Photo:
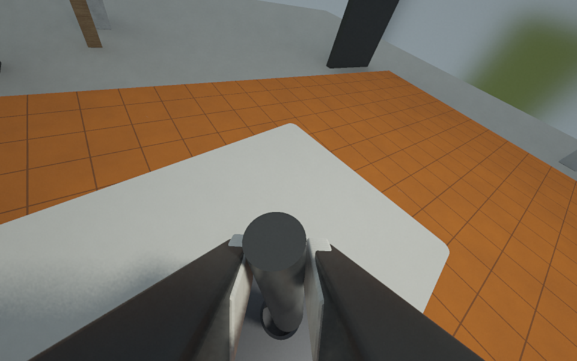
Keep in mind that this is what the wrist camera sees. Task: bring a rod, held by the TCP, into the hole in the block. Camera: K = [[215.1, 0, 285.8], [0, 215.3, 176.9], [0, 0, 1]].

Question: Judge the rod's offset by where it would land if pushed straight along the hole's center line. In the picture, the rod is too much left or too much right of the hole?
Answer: Too much right
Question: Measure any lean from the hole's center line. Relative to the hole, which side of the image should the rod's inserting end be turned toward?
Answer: Left
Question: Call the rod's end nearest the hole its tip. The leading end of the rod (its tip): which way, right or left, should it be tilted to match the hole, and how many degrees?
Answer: Left, 16°
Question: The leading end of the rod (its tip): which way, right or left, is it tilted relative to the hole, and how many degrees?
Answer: Right, 16°
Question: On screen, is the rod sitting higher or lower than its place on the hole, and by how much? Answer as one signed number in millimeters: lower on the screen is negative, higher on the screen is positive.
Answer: -1.9 mm
